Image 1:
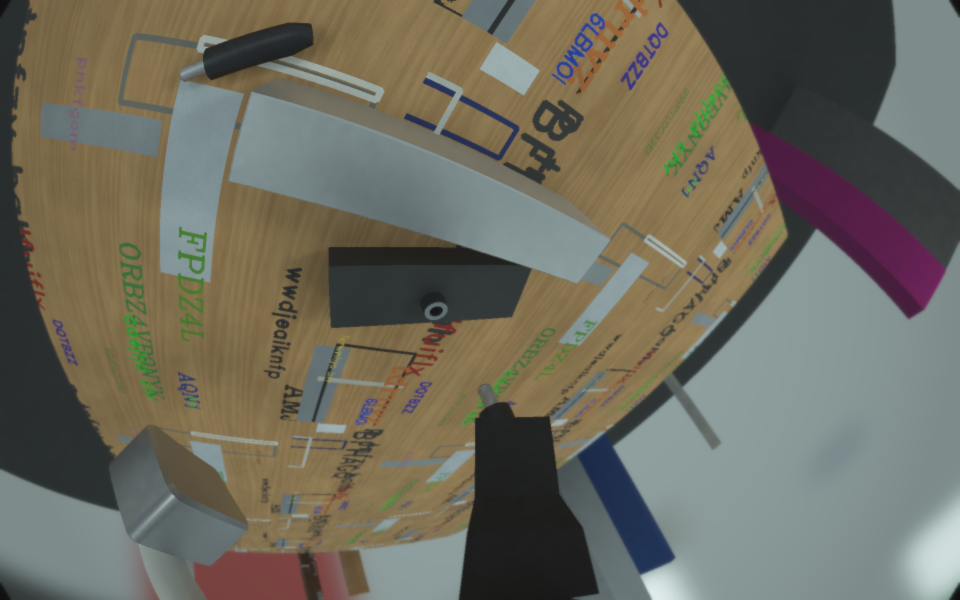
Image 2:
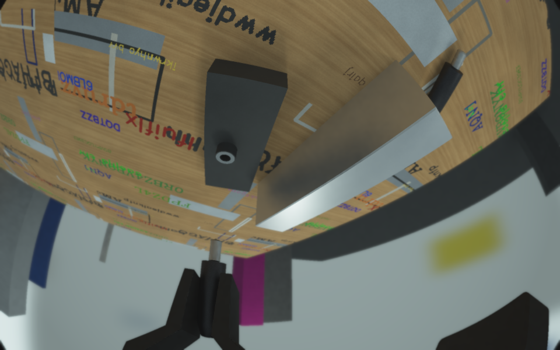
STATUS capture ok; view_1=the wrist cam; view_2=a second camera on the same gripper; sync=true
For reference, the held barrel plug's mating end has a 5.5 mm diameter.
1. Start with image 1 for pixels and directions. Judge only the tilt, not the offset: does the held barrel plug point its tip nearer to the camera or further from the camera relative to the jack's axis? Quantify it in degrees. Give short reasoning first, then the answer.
If it were straight, the held barrel plug would be seen about 61° from end-on
It's seen about 61° from end-on
Its tail end leans 61 - 61 = 0°
So: 0°
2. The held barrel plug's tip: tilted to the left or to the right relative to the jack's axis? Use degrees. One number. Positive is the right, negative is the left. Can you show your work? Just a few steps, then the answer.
Tip at (483, 386)
10 mm back along its center line: (493, 408)
If it were straight, that would be at (493, 408)
The difference has a component of 0.3 px to the right
At about 2.81 px/mm, that's 0.3 / 2.81 = 0.1 mm
Its tail end leans asin(0.1 / 10) = 1° that way, so its tip points to the left
So: -1
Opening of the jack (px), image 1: (436, 311)
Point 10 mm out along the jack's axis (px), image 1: (442, 327)
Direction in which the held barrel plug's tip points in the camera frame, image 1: [-0.34, -0.65, 0.67]
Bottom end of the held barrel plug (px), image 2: (216, 240)
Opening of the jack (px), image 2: (225, 157)
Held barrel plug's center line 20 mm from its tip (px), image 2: (212, 281)
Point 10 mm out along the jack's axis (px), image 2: (222, 172)
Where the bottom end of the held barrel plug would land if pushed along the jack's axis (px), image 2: (228, 164)
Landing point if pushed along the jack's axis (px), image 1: (450, 307)
